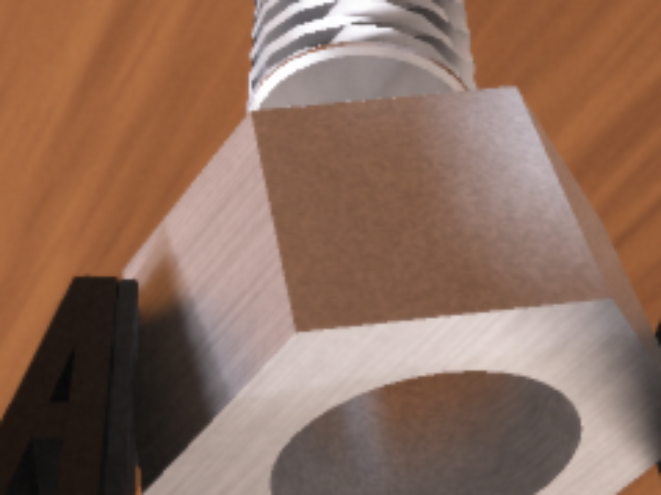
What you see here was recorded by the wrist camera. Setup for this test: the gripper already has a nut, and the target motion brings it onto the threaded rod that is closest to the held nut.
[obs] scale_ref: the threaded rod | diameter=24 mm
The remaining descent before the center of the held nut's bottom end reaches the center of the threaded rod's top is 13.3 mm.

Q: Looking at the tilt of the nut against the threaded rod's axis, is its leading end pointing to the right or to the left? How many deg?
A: 12 deg left

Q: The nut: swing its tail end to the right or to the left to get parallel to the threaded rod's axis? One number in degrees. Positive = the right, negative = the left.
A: -12

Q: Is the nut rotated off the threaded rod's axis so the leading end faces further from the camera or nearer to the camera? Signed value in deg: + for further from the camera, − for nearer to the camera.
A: -2

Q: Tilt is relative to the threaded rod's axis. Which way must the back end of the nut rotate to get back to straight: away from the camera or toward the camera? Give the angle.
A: Toward the camera, 2°

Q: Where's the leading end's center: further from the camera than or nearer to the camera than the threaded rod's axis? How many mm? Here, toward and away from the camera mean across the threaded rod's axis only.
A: 0.1 mm nearer
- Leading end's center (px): (365, 242)
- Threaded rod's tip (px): (362, 134)
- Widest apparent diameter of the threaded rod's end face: 218 px
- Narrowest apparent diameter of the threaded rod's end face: 151 px
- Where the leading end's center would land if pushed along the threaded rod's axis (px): (362, 133)
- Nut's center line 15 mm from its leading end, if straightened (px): (370, 395)
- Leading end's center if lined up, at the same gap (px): (365, 243)
